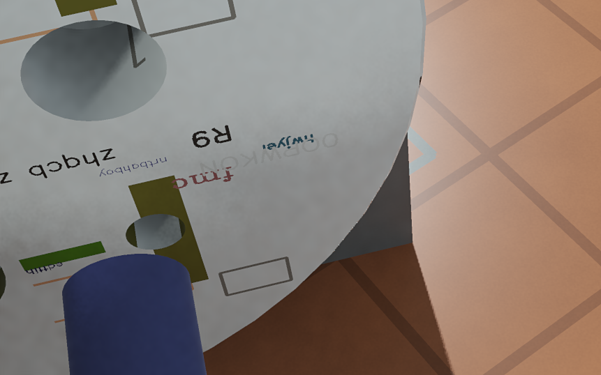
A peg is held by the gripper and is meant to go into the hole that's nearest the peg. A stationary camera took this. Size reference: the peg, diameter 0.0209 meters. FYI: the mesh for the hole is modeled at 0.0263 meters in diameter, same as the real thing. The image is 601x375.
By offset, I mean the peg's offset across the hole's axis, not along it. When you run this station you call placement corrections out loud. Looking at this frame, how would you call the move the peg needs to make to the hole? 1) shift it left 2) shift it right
1
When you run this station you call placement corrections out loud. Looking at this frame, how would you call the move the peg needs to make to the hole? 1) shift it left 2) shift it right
1
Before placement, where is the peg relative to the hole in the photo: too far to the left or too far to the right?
It's too far to the right.
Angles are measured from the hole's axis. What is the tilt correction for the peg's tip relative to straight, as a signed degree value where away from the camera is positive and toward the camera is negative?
+4°
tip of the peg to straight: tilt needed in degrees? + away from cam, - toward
+4°
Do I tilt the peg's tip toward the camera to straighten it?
No.
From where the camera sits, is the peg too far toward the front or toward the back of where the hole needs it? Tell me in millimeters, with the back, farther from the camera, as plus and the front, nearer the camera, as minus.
+7.0 mm
